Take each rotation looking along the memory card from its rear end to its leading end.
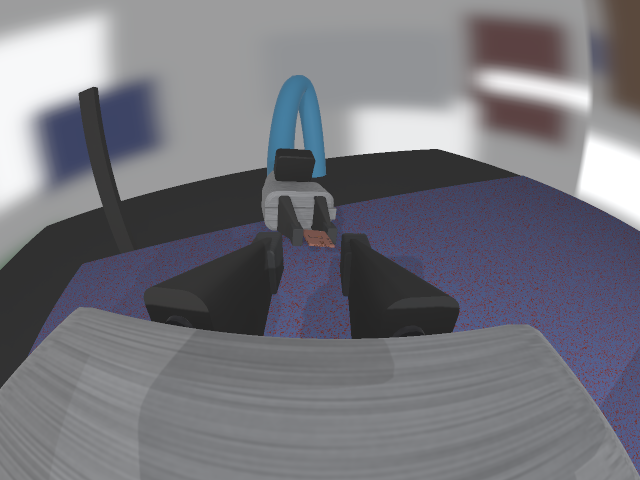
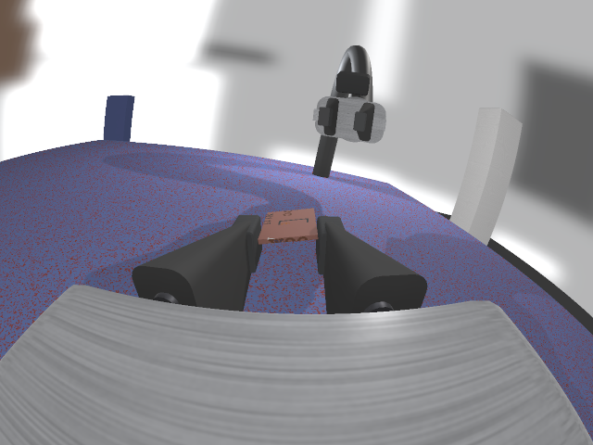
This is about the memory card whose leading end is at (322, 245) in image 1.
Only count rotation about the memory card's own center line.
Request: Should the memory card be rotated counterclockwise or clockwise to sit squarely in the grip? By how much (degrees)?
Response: 7 degrees clockwise

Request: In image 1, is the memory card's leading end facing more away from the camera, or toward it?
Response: Toward
